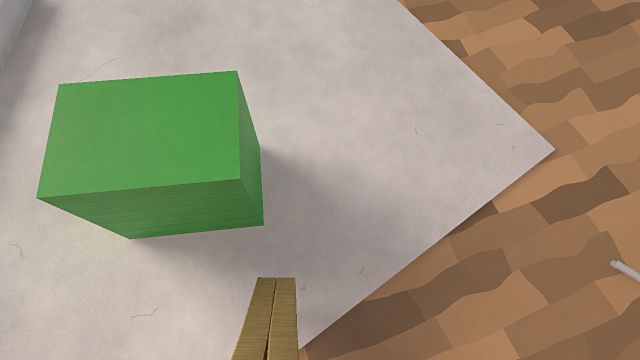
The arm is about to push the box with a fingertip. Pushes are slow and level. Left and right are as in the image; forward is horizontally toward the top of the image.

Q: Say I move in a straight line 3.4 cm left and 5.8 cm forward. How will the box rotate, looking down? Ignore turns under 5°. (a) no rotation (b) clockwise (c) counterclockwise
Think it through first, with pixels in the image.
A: The push goes from (277, 289) to (209, 159).
In the image, it goes mostly up.
The center of mass is at (176, 165). Projected to the push's height, it's at (188, 178).
The push's line passes right of the center of mass.
Pushing up, right of the center of mass, turns it counterclockwise.
Answer: c

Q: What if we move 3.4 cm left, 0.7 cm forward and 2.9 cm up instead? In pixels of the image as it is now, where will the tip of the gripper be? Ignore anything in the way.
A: (170, 261)
